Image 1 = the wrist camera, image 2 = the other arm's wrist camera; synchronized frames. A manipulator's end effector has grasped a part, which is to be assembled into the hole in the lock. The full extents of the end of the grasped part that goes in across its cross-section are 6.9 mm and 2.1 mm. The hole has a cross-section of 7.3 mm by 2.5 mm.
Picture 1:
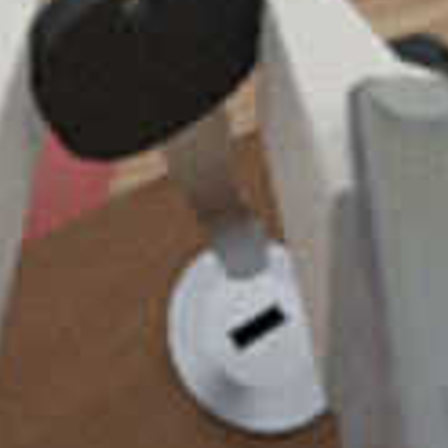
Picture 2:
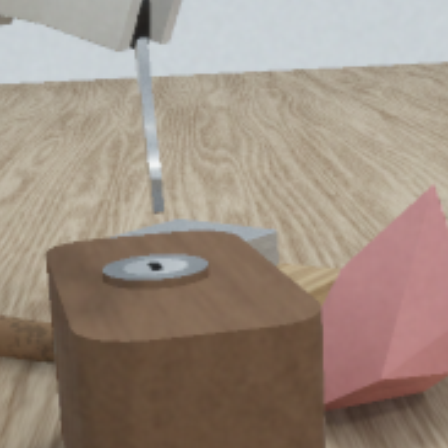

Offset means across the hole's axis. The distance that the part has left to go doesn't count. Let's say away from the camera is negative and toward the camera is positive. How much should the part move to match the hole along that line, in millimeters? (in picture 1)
+1 mm

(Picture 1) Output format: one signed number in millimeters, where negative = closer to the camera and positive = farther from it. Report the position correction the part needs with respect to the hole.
-1

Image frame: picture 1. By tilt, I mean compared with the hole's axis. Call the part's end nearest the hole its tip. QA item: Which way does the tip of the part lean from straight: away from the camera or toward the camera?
The tip leans 12° away from the camera.

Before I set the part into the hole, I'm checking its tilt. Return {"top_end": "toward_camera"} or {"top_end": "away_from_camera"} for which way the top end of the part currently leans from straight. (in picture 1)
{"top_end": "toward_camera"}

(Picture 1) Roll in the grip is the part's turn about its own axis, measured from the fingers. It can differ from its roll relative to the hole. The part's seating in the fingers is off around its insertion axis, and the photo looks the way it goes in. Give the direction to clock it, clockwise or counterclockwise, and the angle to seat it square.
clockwise, 28°

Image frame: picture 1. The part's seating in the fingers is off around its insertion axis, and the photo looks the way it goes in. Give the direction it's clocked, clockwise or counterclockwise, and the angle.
counterclockwise, 28°

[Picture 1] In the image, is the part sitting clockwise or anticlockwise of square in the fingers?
anticlockwise

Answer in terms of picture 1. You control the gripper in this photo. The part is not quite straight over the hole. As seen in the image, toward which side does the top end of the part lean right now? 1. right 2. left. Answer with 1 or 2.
2

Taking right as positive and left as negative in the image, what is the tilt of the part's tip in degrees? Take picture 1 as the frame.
13°

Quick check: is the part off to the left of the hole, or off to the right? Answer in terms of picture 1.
It's off to the left.

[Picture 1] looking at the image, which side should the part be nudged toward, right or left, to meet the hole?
right
